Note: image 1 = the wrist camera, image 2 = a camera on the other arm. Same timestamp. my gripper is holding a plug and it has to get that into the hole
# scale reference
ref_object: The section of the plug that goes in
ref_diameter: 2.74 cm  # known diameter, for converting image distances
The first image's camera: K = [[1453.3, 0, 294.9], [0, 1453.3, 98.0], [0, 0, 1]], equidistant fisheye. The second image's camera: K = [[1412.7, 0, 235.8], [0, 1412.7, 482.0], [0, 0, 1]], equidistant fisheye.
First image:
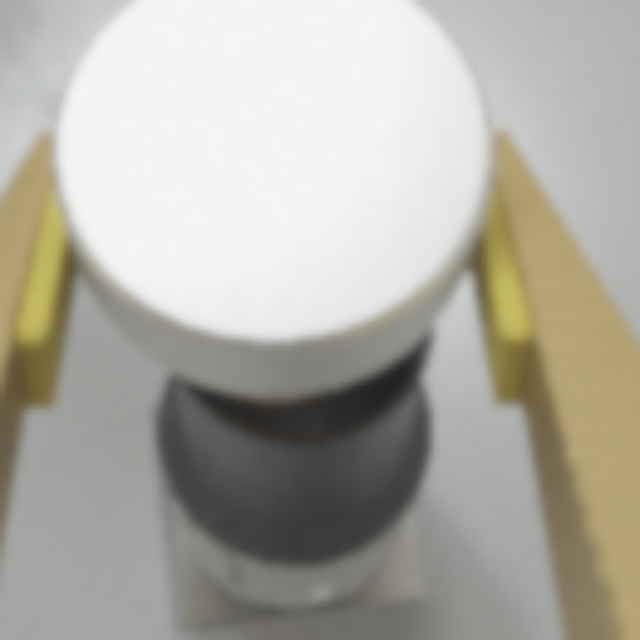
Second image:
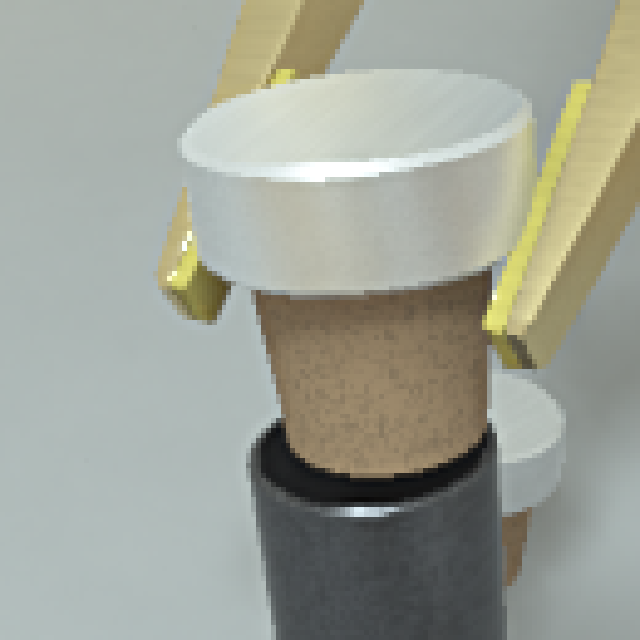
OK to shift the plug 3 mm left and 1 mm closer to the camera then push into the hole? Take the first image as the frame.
No. That move goes the wrong way. Move the plug 3 mm right and 1 mm closer to the camera. Then slide it straight in.
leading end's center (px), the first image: (273, 295)
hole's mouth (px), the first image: (299, 313)
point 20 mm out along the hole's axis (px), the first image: (302, 243)
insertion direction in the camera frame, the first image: [-0.01, 0.48, 0.88]
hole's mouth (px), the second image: (371, 444)
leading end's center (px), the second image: (387, 423)
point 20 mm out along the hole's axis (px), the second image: (355, 293)
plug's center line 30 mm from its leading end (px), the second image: (362, 184)
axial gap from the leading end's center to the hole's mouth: 4 mm
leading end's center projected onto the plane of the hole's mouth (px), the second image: (390, 451)
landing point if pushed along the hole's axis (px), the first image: (273, 308)
